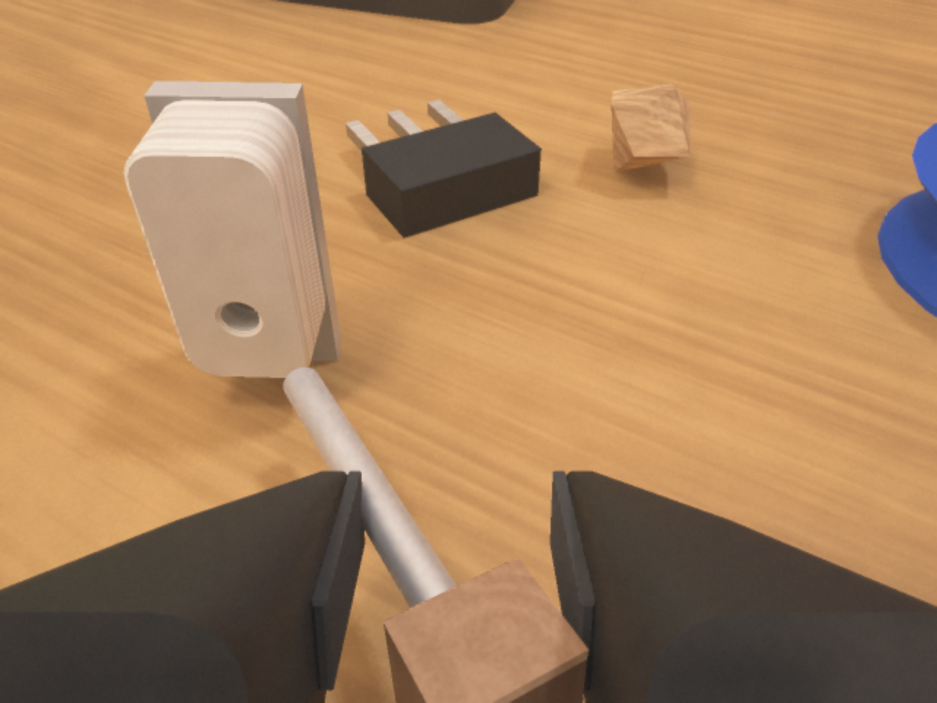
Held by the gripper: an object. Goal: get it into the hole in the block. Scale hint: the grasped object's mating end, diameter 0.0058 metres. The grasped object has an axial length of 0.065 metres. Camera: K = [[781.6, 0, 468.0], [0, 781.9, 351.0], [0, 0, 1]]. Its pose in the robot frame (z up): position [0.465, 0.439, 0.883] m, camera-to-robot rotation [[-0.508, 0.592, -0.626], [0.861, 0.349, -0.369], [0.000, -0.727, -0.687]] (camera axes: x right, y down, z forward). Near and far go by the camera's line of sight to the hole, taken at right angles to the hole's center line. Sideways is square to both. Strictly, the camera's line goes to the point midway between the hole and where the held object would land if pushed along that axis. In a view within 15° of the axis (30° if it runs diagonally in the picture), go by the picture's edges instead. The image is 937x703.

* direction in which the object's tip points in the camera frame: [-0.48, -0.51, 0.71]
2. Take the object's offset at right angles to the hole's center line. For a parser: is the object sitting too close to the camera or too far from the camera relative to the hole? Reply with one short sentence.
It is too far from the camera.
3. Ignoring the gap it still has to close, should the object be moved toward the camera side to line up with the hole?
Yes
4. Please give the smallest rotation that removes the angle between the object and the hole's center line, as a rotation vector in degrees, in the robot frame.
[-3, 6, -31]
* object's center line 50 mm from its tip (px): (449, 622)
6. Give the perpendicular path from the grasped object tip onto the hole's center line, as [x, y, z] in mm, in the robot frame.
[5.0, -9.3, 5.6]
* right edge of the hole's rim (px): (258, 325)
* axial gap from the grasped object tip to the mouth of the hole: 7.9 mm
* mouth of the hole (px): (239, 319)
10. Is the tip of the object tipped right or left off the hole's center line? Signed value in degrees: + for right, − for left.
-26
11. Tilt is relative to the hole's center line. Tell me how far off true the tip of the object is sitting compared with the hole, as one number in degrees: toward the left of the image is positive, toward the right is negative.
26°
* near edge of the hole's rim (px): (242, 306)
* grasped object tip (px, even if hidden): (300, 381)
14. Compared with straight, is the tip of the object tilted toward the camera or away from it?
The tip is tilted 20° away from the camera.
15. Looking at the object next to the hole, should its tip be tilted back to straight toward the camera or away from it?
Its tip should be tilted back toward the camera.
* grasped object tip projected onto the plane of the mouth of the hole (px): (309, 347)
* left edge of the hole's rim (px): (219, 313)
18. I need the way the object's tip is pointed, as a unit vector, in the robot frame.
[-0.50, -0.86, -0.12]
